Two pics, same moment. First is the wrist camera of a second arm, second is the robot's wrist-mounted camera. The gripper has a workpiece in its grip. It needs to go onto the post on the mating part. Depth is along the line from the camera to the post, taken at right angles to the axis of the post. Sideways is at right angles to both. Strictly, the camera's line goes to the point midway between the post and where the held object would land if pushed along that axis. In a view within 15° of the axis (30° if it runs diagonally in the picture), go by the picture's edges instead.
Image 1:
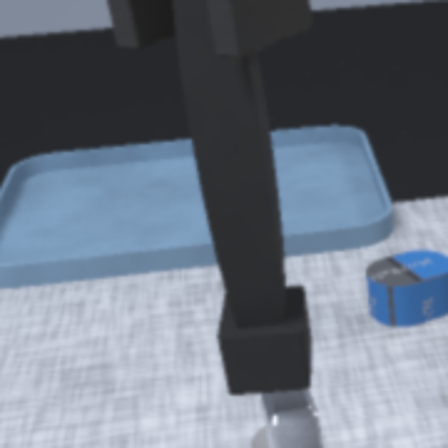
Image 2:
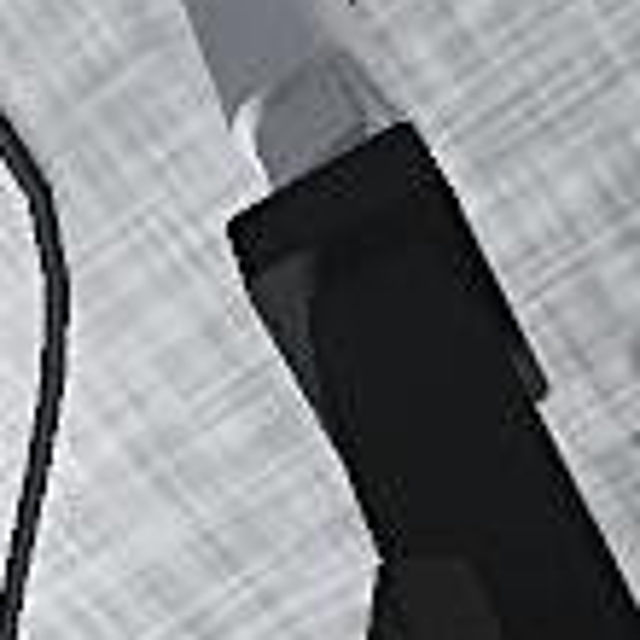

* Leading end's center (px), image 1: [272, 367]
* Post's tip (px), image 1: [287, 396]
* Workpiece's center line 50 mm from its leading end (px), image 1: [238, 167]
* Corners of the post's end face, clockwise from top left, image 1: [265, 385], [299, 379], [310, 406], [274, 413]
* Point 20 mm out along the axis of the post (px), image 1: [276, 325]
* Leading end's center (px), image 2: [369, 274]
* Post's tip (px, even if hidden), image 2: [375, 224]
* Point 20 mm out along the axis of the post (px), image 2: [415, 305]
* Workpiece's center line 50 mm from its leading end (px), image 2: [488, 530]
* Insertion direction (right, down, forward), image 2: [-0.01, -0.56, 0.83]
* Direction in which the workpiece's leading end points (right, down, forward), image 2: [-0.01, -0.56, 0.83]
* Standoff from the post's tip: 9 mm
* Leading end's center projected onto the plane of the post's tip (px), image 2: [353, 240]
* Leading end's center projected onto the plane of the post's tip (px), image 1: [277, 397]
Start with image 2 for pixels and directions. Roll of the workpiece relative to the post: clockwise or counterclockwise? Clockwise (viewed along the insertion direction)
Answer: Clockwise
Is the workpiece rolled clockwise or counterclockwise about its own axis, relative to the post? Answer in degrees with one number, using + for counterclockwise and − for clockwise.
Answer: -12
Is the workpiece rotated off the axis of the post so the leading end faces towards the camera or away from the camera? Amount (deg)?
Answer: 0 degrees
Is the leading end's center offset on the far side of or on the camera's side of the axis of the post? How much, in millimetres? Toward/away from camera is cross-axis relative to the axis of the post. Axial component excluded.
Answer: 0 mm
